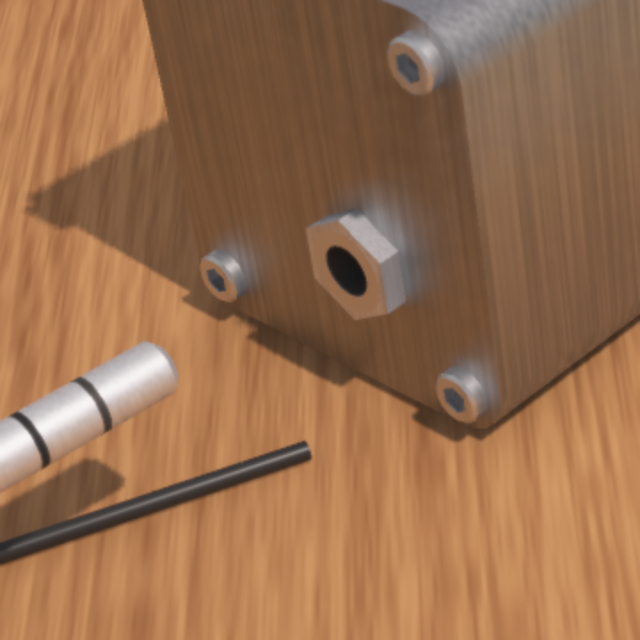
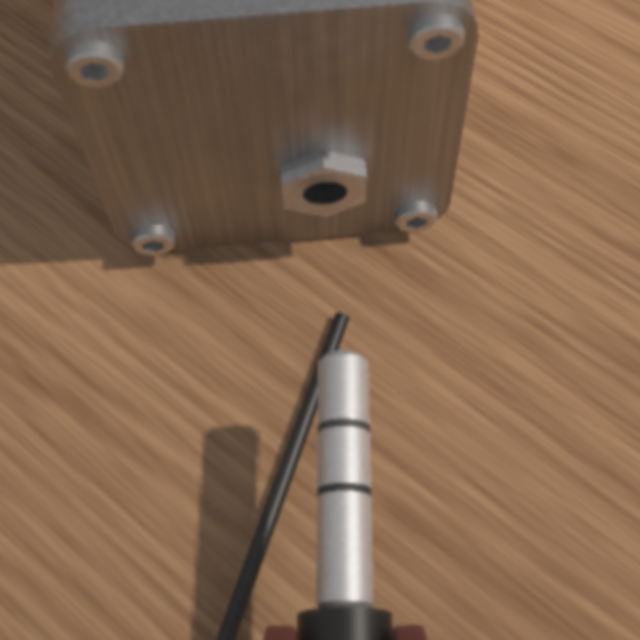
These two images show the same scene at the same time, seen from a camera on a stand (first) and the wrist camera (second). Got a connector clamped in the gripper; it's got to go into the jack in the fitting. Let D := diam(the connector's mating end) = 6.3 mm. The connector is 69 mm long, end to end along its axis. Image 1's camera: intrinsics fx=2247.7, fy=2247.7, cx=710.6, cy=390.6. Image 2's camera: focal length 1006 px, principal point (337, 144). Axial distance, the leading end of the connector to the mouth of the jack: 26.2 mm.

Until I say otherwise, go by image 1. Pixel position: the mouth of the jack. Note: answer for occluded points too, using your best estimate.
(346, 271)
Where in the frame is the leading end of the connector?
(165, 363)
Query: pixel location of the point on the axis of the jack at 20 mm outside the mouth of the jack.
(214, 357)
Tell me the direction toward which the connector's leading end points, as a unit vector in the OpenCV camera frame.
[0.69, -0.47, 0.54]
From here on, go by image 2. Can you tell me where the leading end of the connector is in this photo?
(343, 356)
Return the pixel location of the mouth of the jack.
(325, 193)
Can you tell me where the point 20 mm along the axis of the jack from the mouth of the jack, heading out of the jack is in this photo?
(338, 321)
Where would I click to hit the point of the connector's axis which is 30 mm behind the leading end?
(344, 614)
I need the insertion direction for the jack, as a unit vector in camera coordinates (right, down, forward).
[-0.10, -0.83, 0.56]
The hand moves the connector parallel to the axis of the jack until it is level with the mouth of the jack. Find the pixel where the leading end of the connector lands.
(324, 182)
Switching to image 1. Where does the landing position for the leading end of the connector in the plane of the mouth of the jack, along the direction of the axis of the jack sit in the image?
(343, 249)
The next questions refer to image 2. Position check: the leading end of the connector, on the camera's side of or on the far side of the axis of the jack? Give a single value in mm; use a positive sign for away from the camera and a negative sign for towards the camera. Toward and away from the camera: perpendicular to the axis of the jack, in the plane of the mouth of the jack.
-3.0
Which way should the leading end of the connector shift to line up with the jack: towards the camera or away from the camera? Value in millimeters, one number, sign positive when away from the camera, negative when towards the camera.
+3.0
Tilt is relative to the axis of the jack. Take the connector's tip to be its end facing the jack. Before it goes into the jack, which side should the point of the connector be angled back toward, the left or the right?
It should be angled back toward the left.
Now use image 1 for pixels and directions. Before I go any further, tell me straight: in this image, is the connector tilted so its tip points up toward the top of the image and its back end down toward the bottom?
No
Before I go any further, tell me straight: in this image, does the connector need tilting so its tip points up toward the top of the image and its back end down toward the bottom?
Yes
